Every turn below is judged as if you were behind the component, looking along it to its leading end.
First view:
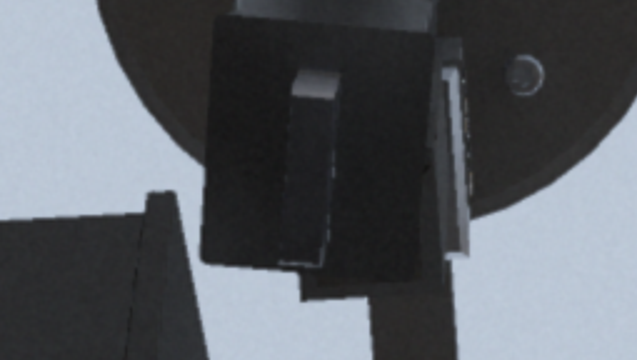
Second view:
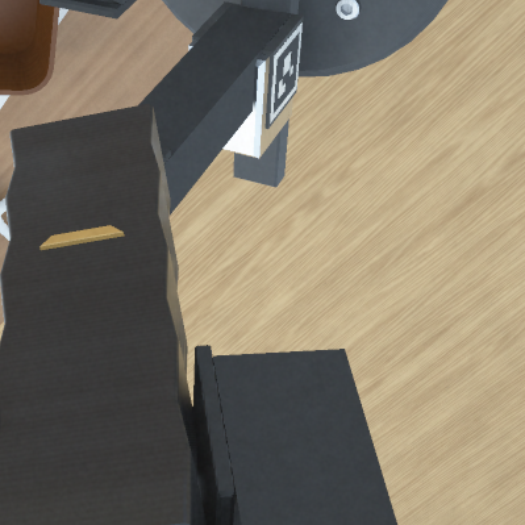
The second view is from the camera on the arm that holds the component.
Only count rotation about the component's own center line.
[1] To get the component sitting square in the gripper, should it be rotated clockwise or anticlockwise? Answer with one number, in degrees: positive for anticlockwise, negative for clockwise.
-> -9

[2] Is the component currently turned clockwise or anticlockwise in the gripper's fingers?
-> anticlockwise

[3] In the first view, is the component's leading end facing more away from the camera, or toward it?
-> toward
